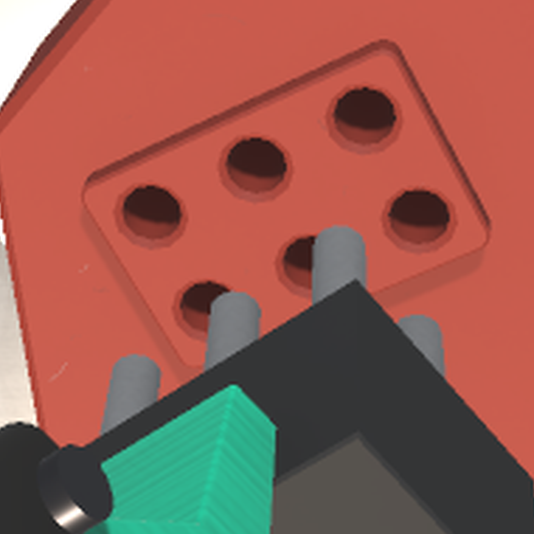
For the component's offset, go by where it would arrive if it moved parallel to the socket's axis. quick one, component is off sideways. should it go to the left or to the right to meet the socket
to the left

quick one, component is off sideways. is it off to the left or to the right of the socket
to the right

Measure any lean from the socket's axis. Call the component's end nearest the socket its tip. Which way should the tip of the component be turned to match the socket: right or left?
Right

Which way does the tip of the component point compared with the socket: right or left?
Left

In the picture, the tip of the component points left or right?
left

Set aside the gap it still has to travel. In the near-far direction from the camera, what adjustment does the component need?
Move it nearer the camera.

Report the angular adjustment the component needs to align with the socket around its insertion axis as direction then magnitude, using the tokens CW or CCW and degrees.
CW 9

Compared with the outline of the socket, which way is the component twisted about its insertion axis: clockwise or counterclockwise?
It's twisted counterclockwise.

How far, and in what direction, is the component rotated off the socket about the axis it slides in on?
9 degrees counterclockwise

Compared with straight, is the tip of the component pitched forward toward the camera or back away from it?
The tip is pitched forward toward the camera.

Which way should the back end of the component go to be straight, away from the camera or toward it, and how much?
Toward the camera, 5 degrees.
